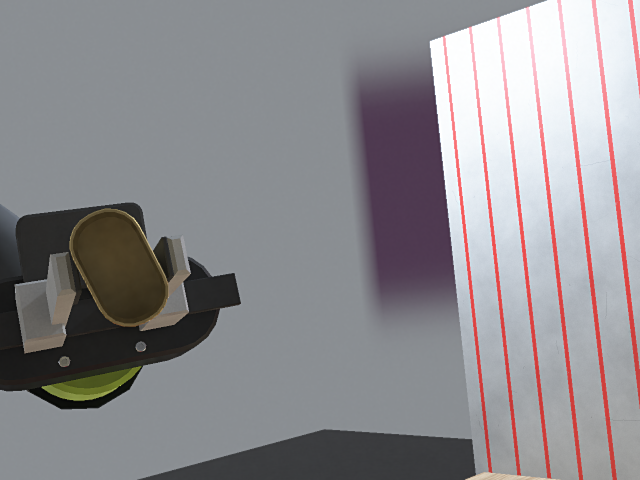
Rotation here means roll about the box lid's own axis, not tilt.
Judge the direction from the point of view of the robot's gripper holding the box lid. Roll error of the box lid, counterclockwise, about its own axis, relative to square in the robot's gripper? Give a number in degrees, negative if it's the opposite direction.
-18
